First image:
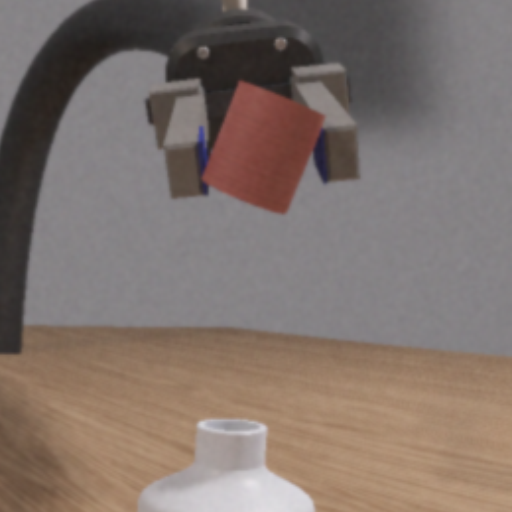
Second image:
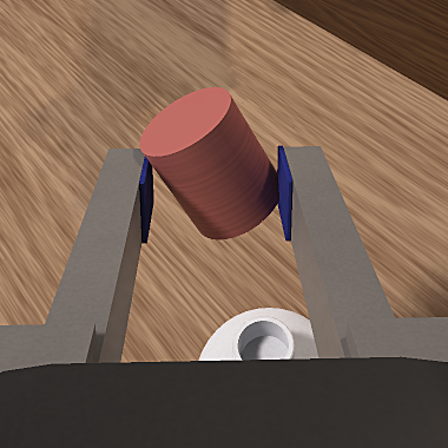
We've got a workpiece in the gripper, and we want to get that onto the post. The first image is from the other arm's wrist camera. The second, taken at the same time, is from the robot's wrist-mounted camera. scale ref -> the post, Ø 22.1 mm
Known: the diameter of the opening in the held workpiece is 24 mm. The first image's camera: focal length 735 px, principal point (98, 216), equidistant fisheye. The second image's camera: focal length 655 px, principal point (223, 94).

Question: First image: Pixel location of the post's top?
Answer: (232, 425)

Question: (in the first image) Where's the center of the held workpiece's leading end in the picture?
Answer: (244, 196)

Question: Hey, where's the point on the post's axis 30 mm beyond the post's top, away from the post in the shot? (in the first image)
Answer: (237, 331)

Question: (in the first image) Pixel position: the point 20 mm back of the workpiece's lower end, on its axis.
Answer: (268, 134)

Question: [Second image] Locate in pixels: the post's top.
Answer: (263, 344)

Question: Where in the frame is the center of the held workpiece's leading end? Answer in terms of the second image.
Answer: (239, 203)

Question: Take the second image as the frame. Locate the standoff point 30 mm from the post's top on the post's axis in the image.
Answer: (255, 301)

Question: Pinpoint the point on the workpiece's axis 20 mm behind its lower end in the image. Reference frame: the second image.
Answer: (205, 152)

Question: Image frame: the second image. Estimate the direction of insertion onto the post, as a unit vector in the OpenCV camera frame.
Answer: [0.12, 0.73, 0.68]

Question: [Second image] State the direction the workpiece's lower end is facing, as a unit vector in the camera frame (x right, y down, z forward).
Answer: [0.47, 0.77, 0.44]

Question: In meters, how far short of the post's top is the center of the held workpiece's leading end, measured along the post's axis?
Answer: 0.0713 m

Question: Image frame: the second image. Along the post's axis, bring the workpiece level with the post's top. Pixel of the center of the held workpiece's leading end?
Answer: (259, 324)

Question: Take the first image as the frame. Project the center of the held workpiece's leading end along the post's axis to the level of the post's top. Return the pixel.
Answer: (233, 430)

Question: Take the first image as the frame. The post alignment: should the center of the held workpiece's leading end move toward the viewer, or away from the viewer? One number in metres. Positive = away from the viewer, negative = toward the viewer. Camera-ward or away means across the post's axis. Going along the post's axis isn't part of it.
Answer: 0.0078

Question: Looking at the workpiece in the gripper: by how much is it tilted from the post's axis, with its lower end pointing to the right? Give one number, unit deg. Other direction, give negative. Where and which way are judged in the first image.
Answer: -20.8

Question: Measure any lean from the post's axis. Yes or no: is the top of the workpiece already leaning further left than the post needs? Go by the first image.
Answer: no

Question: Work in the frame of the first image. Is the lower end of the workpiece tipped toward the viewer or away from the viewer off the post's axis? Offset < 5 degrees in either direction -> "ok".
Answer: Away

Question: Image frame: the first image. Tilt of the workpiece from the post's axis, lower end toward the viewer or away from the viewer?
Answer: Away
